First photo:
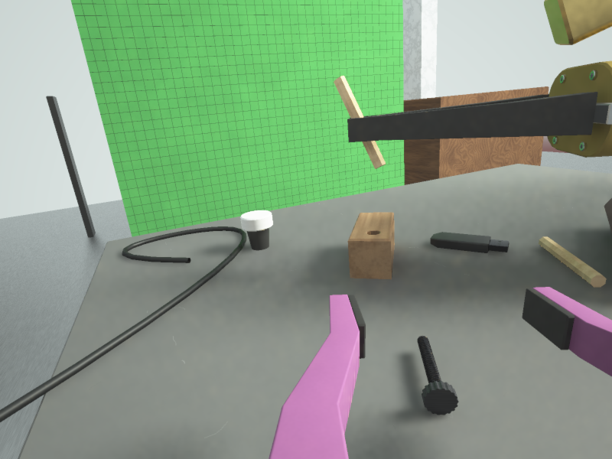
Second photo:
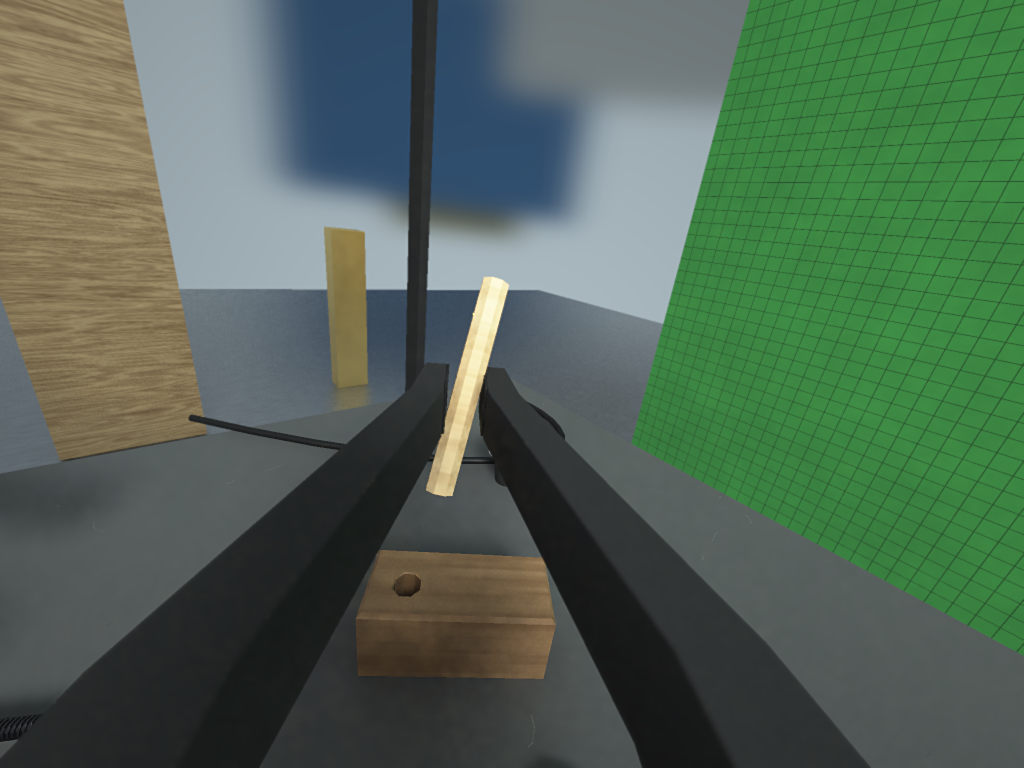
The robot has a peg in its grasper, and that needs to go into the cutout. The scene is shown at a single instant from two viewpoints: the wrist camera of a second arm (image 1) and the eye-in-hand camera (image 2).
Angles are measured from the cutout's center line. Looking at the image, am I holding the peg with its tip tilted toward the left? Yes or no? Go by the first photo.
No

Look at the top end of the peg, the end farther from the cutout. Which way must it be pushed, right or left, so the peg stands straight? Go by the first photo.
Right

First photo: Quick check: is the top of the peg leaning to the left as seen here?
Yes.

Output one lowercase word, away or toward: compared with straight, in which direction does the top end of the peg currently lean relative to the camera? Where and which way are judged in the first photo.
away

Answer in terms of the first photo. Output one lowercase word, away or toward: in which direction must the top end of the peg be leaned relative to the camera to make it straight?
toward

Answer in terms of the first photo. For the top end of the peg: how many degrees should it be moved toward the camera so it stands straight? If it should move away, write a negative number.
+13°

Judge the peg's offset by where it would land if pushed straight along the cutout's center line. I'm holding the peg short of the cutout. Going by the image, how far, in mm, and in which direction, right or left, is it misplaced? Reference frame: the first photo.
6.1 mm, right

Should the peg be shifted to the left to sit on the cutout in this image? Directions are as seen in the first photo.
Yes

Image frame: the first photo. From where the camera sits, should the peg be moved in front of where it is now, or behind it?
in front

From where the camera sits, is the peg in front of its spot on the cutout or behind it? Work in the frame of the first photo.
behind
